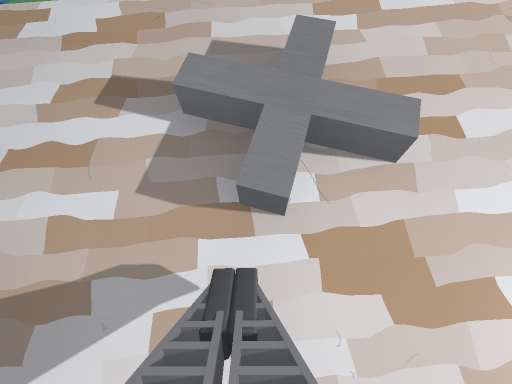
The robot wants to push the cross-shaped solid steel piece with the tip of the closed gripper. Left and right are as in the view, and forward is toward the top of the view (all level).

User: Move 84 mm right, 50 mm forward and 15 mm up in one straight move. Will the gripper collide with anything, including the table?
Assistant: No
